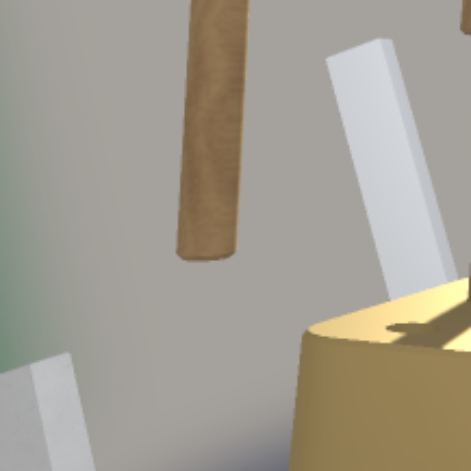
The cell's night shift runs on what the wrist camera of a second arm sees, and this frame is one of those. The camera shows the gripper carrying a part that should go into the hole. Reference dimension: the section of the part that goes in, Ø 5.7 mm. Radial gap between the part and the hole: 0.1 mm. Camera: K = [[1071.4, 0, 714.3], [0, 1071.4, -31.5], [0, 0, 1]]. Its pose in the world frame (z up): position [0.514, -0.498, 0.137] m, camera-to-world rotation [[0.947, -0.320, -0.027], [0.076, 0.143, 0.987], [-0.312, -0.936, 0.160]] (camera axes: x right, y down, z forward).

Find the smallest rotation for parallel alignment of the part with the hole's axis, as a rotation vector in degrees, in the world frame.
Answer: [-2, 2, 1]
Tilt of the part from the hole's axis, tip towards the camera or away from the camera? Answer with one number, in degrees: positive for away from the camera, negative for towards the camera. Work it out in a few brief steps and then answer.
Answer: If it were straight, the part would be seen about 82° from end-on
It's seen about 82° from end-on
Its tail end leans 82 - 82 = 0°
So: 0
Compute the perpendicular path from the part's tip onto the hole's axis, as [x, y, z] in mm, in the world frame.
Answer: [16.9, 12.2, -6.5]
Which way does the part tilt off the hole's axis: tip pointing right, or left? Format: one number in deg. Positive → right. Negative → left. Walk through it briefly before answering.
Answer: Tip at (206, 257)
20 mm back along its center line: (217, 62)
If it were straight, that would be at (228, 62)
The difference has a component of 11.0 px left
At about 10.4 px/mm, that's 11.0 / 10.4 = 1.1 mm
Its tail end leans asin(1.1 / 20) = 3° that way, so its tip points right
So: 3
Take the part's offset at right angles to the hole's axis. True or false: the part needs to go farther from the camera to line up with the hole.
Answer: True
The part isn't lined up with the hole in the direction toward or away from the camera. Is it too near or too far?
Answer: Too near
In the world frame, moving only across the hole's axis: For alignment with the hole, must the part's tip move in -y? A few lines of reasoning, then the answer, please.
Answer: Move right ≈ 21.4 mm, along [0.85, 0.40, -0.33]
Move away from the camera ≈ 3.8 mm, along [-0.38, 0.91, 0.15]
y: 21.4 × 0.4 + 3.8 × 0.91 = 12.0 mm
So: no
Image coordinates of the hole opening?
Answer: (412, 327)
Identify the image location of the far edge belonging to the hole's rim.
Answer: (410, 322)
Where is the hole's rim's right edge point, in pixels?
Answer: (439, 327)
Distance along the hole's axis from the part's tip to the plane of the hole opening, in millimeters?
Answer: 8.0 mm
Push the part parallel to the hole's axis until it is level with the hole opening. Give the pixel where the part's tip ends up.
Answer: (197, 338)
